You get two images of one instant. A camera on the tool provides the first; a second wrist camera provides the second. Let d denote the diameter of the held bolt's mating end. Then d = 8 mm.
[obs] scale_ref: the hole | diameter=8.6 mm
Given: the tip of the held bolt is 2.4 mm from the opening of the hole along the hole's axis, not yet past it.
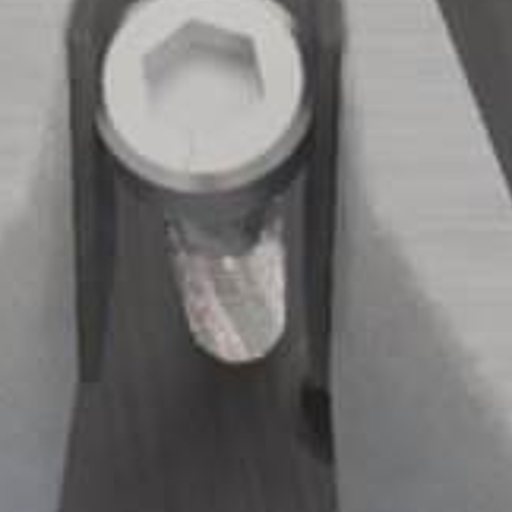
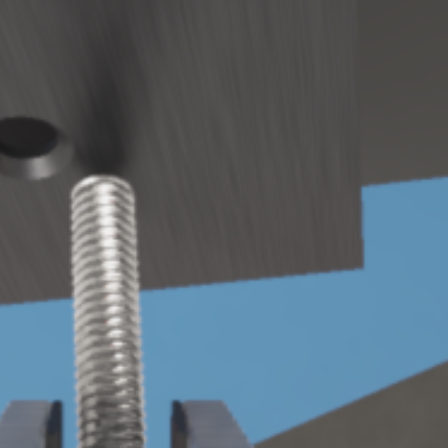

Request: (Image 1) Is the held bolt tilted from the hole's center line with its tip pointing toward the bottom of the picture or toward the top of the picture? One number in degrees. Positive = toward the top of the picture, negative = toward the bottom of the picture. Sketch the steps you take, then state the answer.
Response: Tip at (237, 316)
50 mm back along its center line: (206, 106)
If it were straight, that would be at (238, 85)
The difference has a component of 20.2 px toward the bottom of the picture
At about 16.41 px/mm, that's 20.2 / 16.41 = 1.2 mm
Its back end leans asin(1.2 / 50) = 1° that way, so its tip points toward the top of the picture
=> 1
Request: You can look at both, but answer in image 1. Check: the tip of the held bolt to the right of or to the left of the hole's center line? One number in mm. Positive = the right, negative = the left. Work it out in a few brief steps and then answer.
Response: Tip at (237, 316), hole at (353, 393)
Gap along the axis ≈ 2.4 mm
Pushed straight in, it lands at (237, 323)
Its miss has a component of 114.4 px to the left
Scale that way ≈ 11.98 px/mm
Offset = 114.4 / 11.98 = 9.5 mm
=> -9.5
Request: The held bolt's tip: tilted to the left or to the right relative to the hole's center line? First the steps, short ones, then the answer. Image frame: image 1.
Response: Tip at (237, 316)
50 mm back along its center line: (206, 106)
If it were straight, that would be at (238, 85)
The difference has a component of 31.5 px to the left
At about 17.61 px/mm, that's 31.5 / 17.61 = 1.8 mm
Its back end leans asin(1.8 / 50) = 2° that way, so its tip points to the right
=> Right
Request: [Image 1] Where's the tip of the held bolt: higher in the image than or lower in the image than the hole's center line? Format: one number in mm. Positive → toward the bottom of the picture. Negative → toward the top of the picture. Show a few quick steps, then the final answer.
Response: Tip at (237, 316), hole at (353, 393)
Gap along the axis ≈ 2.4 mm
Pushed straight in, it lands at (237, 323)
Its miss has a component of 69.4 px toward the top of the picture
Scale that way ≈ 12.03 px/mm
Offset = 69.4 / 12.03 = 5.8 mm
=> -5.8
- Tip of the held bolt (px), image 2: (102, 192)
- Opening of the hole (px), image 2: (23, 149)
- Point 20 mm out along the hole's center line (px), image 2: (18, 289)
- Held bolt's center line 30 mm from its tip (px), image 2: (110, 404)
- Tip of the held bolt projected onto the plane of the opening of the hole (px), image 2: (102, 177)
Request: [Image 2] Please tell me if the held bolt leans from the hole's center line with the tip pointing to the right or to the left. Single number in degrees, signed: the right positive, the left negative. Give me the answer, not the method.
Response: -2
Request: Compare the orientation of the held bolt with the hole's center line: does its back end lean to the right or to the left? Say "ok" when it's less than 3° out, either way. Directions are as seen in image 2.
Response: ok
